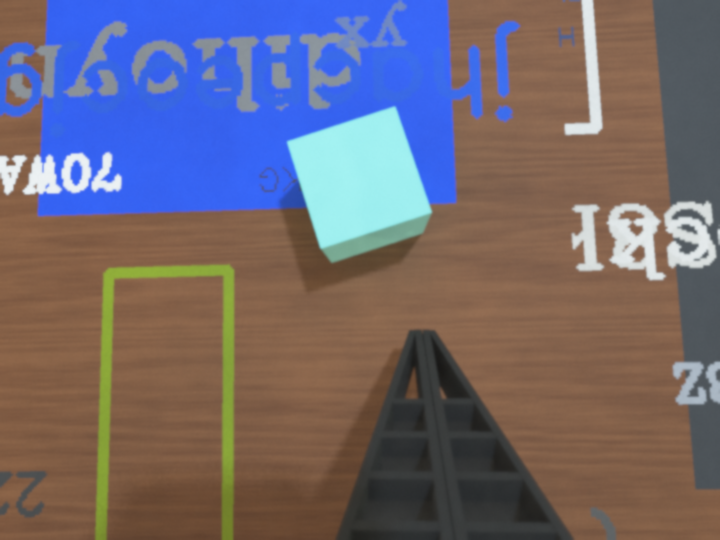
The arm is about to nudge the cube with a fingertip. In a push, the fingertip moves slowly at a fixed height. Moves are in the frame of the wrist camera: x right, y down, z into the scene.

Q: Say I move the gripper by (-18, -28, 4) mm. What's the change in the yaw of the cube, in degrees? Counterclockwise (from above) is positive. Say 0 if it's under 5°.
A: -17

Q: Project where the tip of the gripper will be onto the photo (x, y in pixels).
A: (350, 236)

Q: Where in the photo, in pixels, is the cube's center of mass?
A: (360, 191)

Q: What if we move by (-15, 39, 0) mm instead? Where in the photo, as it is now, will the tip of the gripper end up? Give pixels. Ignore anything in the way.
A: (360, 502)

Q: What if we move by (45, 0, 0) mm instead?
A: (598, 346)

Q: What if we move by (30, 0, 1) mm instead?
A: (538, 346)

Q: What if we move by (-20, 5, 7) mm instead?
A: (341, 361)

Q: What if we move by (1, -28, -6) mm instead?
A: (429, 233)

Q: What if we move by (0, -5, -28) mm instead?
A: (437, 341)

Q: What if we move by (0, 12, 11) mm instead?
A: (416, 383)
